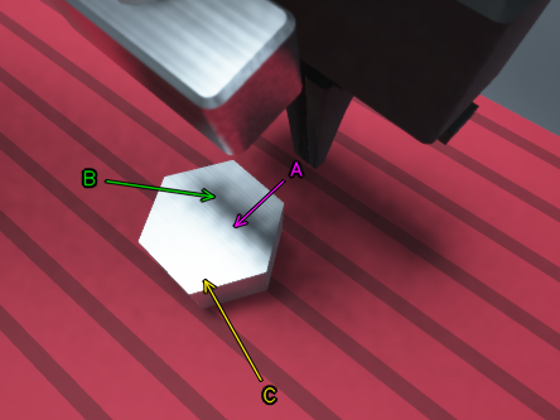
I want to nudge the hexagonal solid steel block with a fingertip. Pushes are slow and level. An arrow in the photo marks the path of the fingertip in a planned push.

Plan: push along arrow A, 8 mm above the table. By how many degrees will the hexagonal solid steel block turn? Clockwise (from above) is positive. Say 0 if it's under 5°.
0
